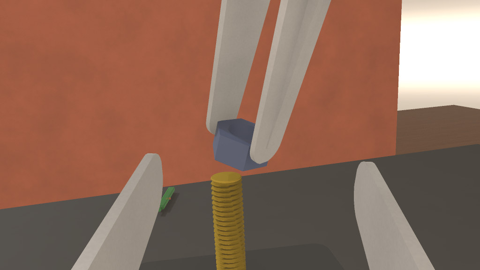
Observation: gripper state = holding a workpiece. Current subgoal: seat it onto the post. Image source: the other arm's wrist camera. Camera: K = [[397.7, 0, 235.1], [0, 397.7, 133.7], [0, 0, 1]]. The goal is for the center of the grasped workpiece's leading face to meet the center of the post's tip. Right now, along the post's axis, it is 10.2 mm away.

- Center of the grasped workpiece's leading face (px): (238, 155)
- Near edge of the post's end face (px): (226, 181)
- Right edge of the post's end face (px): (240, 175)
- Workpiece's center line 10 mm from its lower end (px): (243, 137)
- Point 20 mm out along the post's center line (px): (223, 137)
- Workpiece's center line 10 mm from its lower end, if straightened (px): (238, 135)
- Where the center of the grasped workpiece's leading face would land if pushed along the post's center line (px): (239, 175)
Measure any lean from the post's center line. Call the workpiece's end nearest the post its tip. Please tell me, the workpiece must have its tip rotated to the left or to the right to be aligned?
To the right.
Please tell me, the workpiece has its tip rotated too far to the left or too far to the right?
Too far to the left.
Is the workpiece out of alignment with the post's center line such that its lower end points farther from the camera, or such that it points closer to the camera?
Farther
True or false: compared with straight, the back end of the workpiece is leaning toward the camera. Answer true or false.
true
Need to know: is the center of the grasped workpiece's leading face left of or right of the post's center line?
Right
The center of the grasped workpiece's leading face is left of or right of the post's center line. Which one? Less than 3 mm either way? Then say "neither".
Right
